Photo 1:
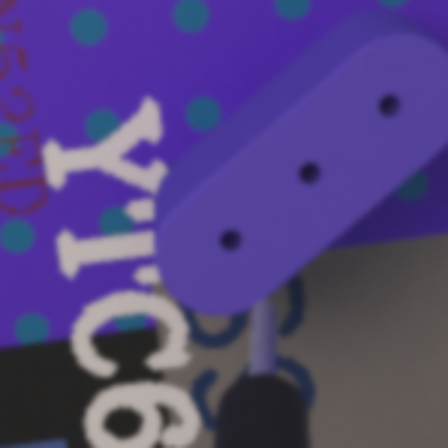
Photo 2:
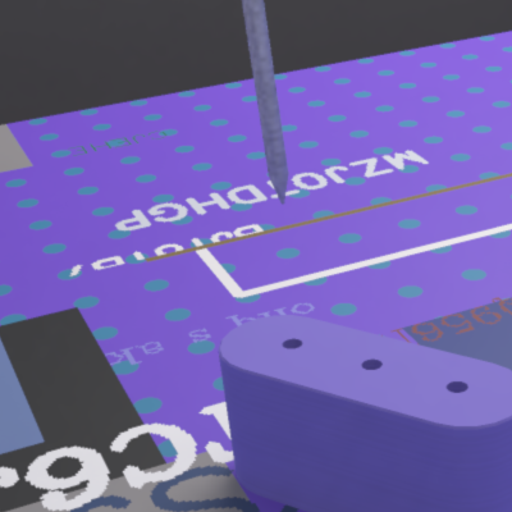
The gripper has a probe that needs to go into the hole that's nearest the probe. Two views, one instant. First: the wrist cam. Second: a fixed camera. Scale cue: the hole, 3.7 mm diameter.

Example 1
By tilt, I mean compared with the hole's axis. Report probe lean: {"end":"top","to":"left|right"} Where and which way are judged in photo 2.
{"end":"top","to":"left"}
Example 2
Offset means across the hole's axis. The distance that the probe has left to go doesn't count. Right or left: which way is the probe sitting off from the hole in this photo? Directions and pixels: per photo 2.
right
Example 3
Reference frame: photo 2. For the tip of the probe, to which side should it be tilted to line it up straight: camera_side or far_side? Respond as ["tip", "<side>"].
["tip", "far_side"]
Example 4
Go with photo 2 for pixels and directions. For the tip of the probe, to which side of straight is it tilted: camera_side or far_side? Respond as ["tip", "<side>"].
["tip", "camera_side"]
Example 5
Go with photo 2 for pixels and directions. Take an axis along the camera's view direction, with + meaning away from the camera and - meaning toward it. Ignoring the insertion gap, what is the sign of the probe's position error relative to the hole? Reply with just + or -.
-
